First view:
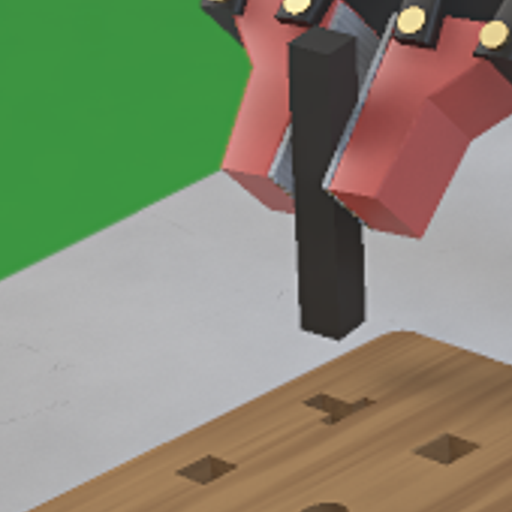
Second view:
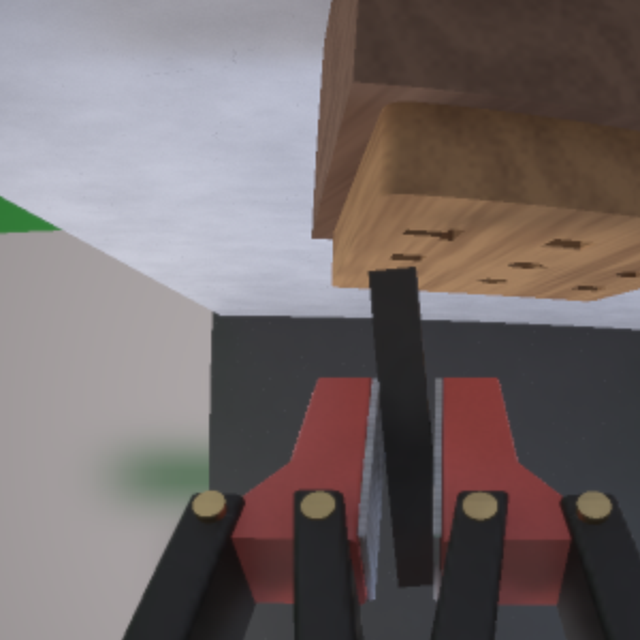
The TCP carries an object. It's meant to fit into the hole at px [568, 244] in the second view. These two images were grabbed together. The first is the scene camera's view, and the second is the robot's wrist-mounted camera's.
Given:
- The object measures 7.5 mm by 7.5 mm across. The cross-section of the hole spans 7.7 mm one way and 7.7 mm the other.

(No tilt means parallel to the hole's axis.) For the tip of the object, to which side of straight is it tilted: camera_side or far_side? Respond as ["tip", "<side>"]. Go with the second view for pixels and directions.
["tip", "camera_side"]
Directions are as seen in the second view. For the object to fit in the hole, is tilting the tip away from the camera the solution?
Yes
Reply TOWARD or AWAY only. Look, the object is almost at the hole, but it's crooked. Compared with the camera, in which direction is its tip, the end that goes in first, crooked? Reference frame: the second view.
TOWARD
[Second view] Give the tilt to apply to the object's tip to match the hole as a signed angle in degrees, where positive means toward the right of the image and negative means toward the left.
+6°
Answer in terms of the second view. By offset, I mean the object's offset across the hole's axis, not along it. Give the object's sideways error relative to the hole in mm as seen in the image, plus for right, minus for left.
-30 mm
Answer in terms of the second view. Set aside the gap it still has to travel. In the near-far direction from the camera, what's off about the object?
It's too near the camera.
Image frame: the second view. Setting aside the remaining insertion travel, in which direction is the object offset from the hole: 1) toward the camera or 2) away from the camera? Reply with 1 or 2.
1
